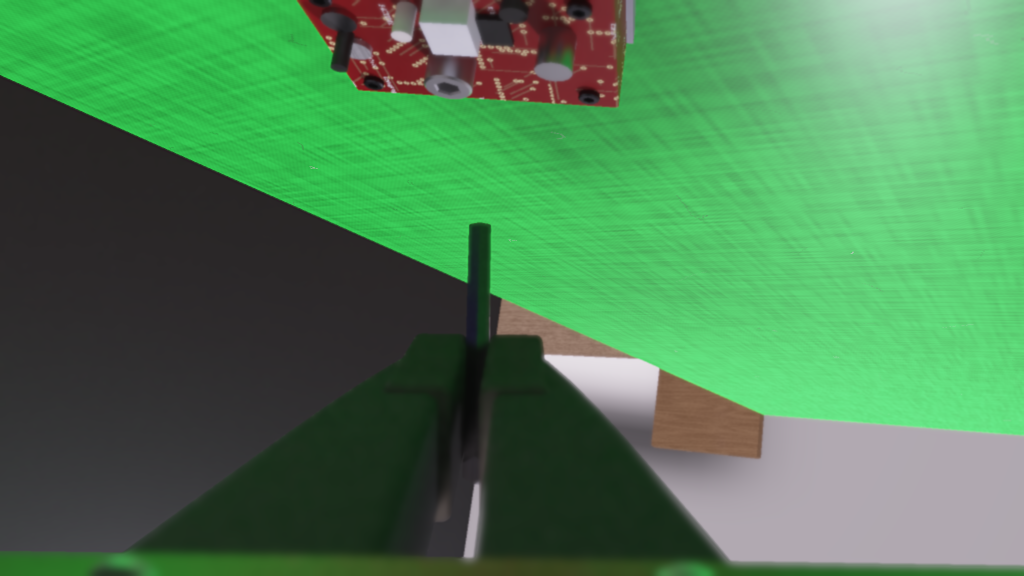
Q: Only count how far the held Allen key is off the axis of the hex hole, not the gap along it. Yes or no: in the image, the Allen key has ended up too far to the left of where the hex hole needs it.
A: No
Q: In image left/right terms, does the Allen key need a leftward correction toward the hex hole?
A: Yes
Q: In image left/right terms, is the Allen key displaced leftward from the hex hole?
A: No
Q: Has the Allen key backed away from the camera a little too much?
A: No
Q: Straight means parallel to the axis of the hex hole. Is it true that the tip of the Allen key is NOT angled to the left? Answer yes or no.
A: no
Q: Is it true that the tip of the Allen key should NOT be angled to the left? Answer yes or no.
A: yes
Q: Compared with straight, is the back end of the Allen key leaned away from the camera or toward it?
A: Toward the camera
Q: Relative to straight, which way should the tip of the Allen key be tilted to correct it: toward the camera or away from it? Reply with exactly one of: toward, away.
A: toward
